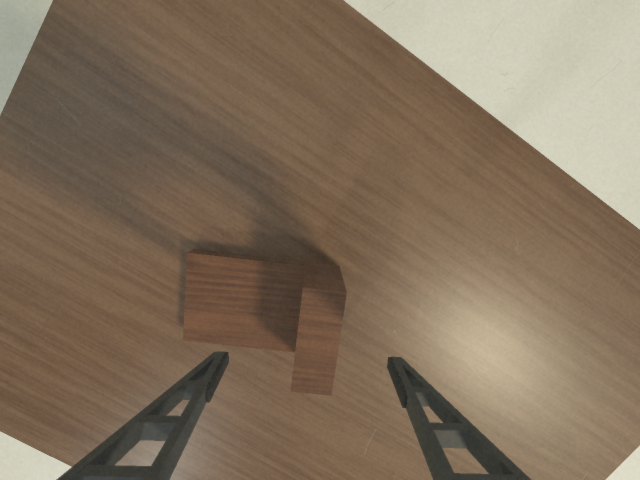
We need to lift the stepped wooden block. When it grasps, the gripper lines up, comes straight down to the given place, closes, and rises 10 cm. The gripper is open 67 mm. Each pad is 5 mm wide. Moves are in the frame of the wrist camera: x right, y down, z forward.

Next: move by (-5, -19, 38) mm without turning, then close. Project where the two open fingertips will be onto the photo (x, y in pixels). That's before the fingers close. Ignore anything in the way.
(240, 295) and (363, 299)

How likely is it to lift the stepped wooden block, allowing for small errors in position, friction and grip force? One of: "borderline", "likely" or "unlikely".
likely
